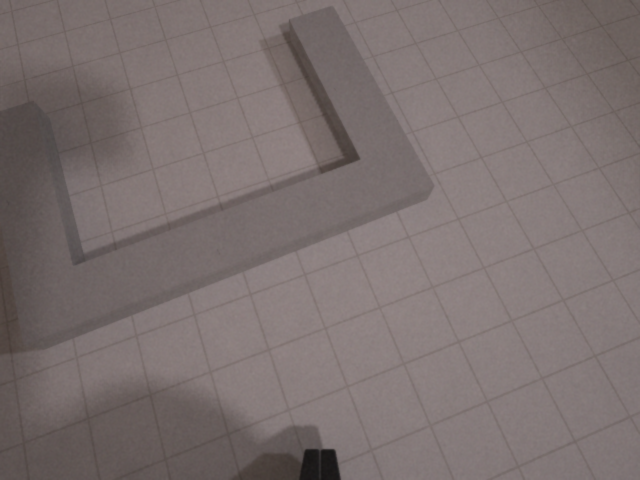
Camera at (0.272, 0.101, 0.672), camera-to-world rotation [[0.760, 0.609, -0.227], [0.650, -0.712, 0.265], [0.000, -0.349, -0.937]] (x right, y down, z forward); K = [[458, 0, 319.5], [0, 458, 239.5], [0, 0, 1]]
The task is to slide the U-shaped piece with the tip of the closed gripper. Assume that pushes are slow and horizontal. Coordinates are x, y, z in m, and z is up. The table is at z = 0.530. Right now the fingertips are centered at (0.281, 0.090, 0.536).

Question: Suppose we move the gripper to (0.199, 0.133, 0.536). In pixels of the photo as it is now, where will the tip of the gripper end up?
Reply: (216, 179)

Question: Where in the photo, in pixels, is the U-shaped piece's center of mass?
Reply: (215, 187)

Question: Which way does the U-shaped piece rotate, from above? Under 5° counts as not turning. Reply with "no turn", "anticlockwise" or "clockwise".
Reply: no turn

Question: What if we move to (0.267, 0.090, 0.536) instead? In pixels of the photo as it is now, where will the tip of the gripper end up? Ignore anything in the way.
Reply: (280, 428)

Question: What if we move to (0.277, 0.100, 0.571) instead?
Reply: (337, 432)
